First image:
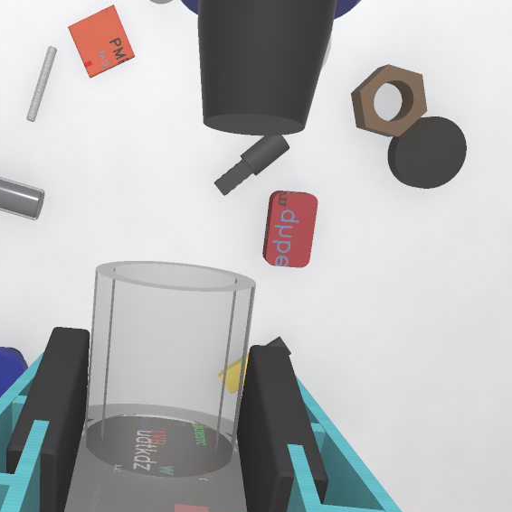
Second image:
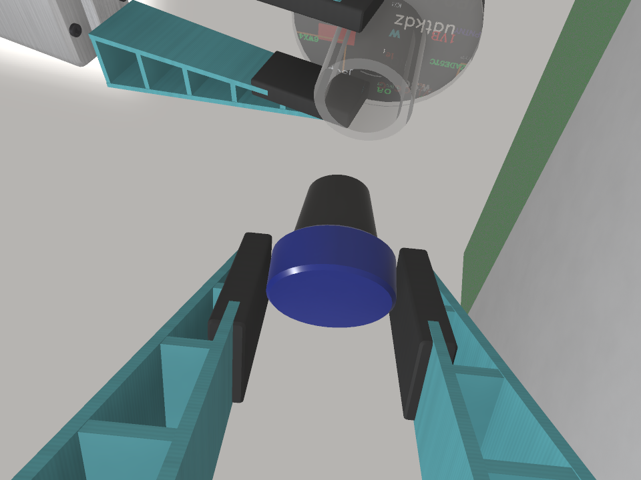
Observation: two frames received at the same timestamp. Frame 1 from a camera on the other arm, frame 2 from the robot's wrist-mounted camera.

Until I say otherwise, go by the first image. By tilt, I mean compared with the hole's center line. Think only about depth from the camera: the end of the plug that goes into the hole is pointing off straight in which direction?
Toward the camera
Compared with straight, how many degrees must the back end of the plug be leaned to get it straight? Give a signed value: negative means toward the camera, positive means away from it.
-9°
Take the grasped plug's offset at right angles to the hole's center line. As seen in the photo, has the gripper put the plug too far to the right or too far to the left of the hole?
It has put it too far to the right.
